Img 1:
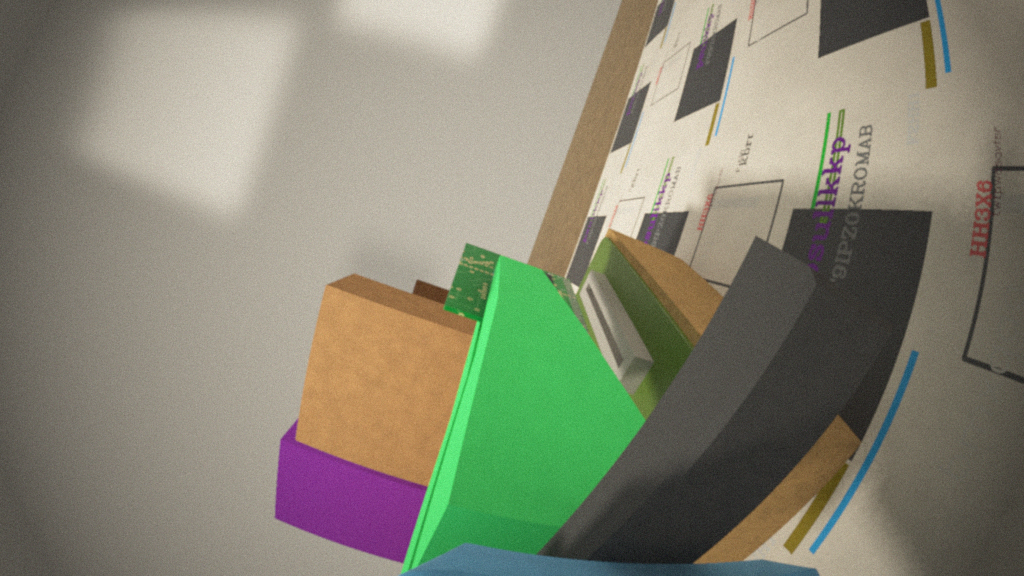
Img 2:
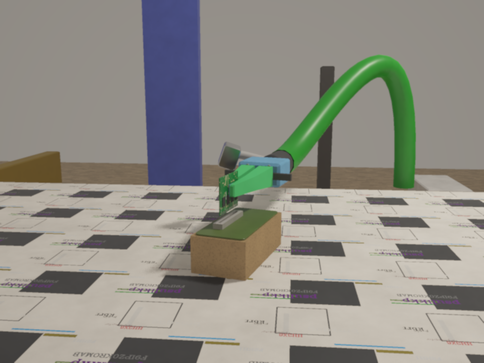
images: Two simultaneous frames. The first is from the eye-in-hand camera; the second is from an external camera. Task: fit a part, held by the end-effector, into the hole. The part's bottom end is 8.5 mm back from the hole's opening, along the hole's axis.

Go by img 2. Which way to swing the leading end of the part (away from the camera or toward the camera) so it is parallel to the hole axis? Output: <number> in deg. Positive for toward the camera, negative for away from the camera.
0
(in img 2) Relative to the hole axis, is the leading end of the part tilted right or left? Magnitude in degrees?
0°
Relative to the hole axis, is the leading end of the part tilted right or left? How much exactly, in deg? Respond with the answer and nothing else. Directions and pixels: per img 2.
0°
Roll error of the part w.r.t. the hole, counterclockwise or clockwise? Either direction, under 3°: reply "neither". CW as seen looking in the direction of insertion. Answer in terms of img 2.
neither
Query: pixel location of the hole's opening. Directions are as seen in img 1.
(601, 318)
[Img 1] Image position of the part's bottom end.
(580, 312)
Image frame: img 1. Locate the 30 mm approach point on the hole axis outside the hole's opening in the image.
(527, 292)
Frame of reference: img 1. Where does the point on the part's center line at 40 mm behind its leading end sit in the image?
(478, 277)
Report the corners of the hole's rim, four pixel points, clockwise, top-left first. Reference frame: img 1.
(588, 282), (623, 360), (618, 368), (585, 289)
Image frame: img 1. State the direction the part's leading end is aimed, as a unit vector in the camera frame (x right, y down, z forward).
[0.93, 0.32, 0.15]
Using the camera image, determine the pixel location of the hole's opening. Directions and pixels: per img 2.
(228, 216)
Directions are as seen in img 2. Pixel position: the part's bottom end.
(228, 210)
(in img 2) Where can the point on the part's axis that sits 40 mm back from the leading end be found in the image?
(228, 180)
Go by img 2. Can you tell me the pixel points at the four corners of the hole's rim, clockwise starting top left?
(217, 222), (236, 211), (238, 211), (220, 223)
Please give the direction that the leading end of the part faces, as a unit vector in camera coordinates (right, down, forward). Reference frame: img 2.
[0.00, 0.98, 0.19]
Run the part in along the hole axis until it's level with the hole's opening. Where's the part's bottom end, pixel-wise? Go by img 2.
(228, 216)
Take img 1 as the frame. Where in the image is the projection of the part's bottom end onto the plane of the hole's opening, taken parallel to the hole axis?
(600, 319)
